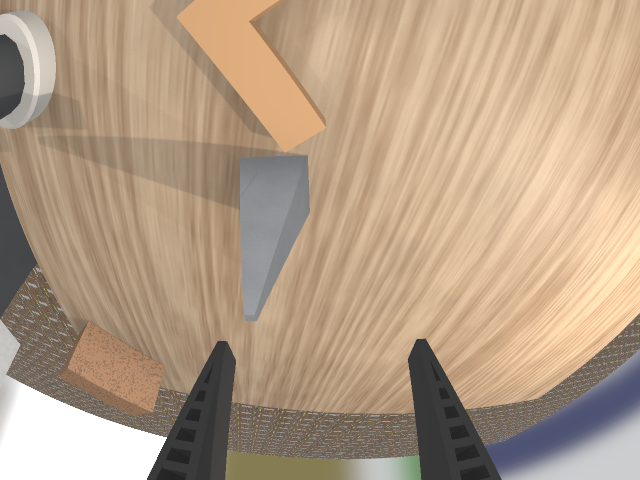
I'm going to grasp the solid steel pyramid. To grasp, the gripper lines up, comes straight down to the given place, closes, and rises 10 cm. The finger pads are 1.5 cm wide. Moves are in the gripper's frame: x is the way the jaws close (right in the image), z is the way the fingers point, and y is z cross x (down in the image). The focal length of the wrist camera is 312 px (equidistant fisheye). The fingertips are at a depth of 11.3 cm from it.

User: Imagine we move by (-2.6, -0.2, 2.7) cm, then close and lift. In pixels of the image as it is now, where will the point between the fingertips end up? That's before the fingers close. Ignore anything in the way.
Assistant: (260, 296)

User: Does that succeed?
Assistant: Yes

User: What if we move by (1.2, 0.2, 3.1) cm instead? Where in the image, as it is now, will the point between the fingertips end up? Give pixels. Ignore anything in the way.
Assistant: (348, 294)

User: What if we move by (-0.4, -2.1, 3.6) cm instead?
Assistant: (310, 249)

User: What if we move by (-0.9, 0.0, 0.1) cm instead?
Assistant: (298, 352)

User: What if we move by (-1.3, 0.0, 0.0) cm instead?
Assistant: (287, 353)
